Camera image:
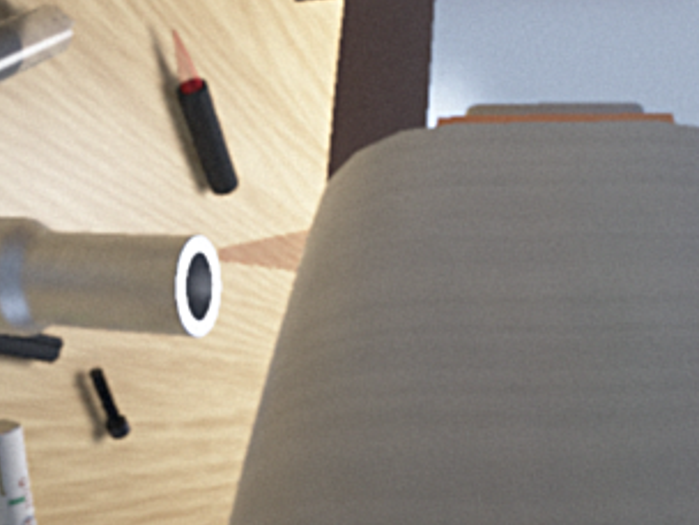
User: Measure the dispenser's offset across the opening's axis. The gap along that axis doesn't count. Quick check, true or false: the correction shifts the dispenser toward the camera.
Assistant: False
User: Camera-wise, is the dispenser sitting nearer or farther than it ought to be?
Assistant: nearer
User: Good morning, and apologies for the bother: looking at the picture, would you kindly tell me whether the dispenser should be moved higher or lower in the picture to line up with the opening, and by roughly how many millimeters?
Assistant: Lower, by 5.3 mm
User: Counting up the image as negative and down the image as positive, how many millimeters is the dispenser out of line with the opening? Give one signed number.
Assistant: -5.3 mm
